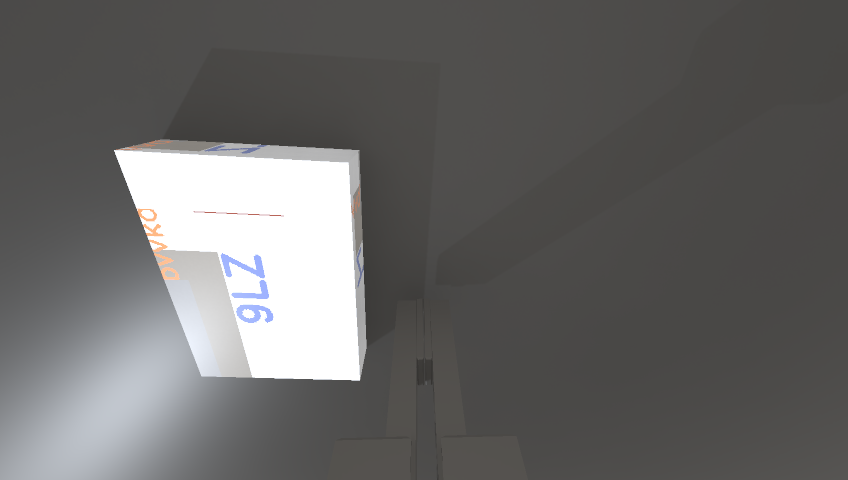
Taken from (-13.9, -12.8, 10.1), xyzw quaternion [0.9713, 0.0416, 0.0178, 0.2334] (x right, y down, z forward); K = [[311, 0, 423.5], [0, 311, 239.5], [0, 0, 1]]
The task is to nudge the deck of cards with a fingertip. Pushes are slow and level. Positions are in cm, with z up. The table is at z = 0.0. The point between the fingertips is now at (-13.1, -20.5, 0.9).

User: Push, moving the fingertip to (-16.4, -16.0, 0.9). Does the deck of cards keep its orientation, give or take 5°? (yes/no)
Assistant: no

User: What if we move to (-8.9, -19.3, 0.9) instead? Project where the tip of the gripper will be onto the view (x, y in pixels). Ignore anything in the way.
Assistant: (540, 293)

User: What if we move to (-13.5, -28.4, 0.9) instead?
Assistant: (400, 437)
